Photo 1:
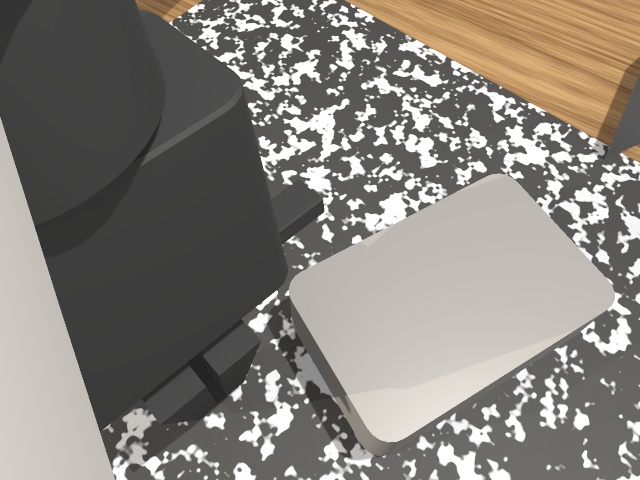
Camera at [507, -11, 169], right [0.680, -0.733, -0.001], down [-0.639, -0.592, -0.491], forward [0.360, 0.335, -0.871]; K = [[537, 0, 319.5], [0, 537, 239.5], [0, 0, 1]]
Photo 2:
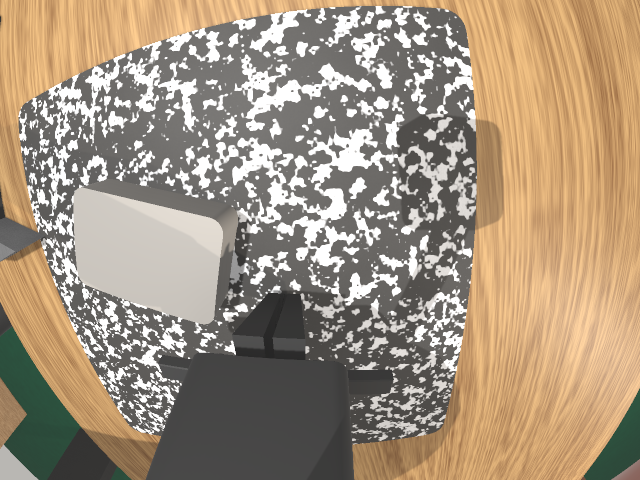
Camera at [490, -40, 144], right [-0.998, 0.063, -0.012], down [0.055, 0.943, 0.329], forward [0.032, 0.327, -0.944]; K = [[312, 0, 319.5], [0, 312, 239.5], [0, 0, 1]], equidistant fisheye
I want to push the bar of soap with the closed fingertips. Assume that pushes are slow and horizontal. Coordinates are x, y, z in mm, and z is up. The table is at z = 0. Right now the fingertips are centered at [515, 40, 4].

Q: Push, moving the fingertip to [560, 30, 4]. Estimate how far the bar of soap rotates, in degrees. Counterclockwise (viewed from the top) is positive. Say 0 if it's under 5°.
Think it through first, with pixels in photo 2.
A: The push goes from [284, 300] to [200, 284].
In photo 2, it goes mostly left.
The center of mass is at [149, 247]. Projected to the push's height, it's at [156, 241].
The push's line passes below the center of mass.
Pushing left, below the center of mass, turns it clockwise.
Answer: -10

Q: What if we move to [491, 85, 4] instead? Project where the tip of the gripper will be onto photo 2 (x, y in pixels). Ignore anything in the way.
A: [335, 363]

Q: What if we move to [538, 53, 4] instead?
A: [246, 321]

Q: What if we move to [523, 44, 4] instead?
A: [270, 307]

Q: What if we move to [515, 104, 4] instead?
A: [297, 386]
